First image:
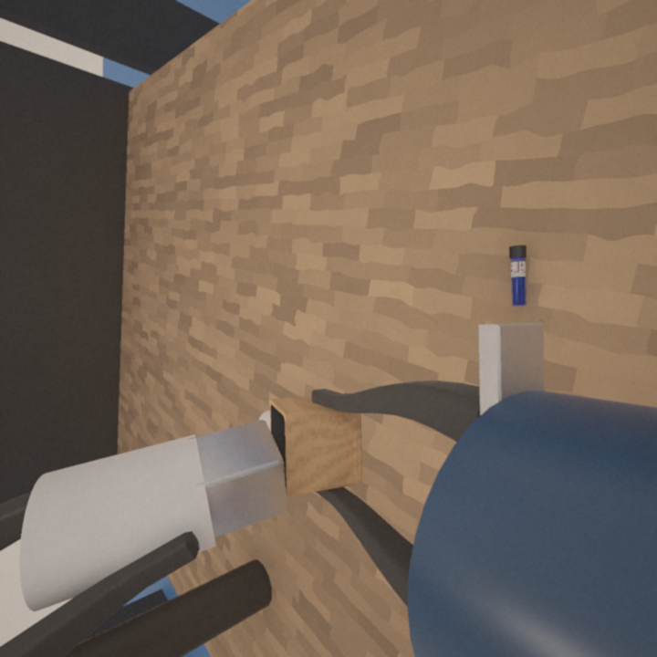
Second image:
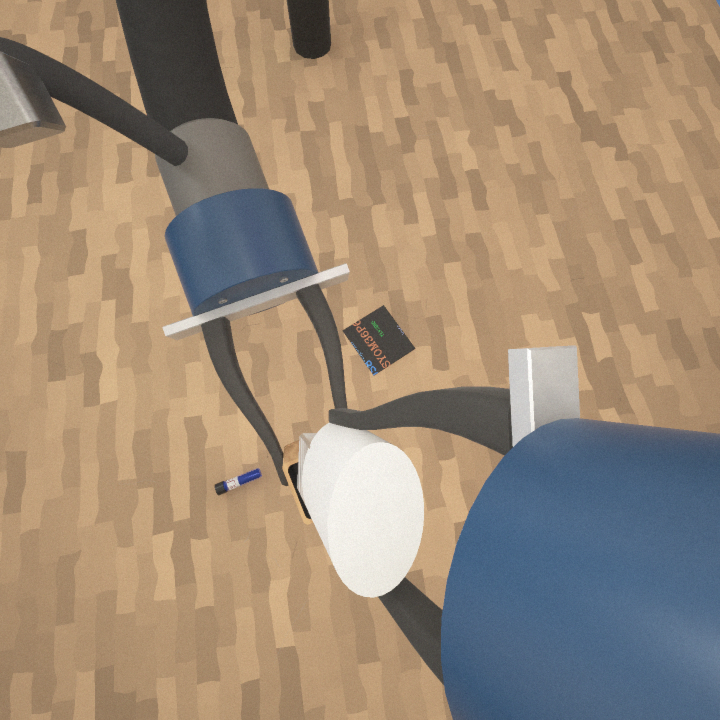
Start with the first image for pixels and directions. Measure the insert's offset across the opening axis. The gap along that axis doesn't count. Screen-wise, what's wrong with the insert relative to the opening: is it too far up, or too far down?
It's too far down on the screen.
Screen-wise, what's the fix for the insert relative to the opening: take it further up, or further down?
Take it further up on the screen.
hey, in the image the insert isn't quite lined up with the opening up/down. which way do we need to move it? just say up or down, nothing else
up
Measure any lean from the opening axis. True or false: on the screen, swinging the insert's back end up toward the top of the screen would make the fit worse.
False
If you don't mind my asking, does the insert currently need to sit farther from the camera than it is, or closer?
farther
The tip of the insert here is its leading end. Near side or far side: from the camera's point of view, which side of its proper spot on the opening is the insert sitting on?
Near side
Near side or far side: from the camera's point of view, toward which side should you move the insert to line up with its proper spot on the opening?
Far side
